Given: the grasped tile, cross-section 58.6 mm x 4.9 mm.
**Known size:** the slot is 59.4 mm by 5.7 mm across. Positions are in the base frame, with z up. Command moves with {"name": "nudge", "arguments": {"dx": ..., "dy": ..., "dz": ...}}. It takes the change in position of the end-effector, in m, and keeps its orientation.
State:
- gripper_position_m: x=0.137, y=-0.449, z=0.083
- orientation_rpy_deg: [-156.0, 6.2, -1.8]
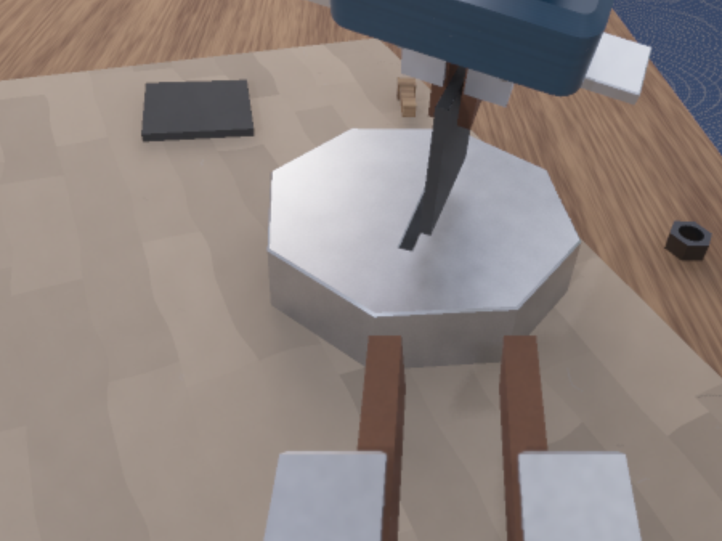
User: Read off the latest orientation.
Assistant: [-156.0, 6.2, -1.8]
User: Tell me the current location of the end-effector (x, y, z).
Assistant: x=0.137, y=-0.449, z=0.083
